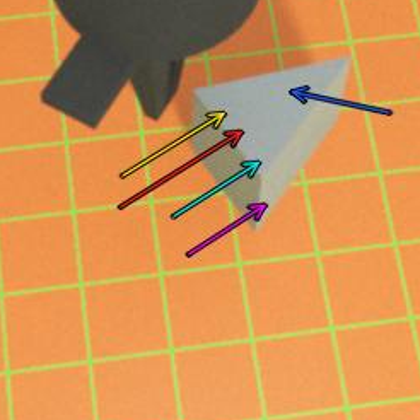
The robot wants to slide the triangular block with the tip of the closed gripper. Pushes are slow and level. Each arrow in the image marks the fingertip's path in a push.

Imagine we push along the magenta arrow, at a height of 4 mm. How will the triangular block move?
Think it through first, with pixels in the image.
The push goes from [188, 254] to [264, 205].
In the image, it goes mostly right.
The center of mass is at [265, 138]. Projected to the push's height, it's at [262, 160].
The push's line passes below the center of mass.
Pushing right, below the center of mass, turns it counterclockwise.
Answer: It slides, and turns counterclockwise by about 35° (seen from above).
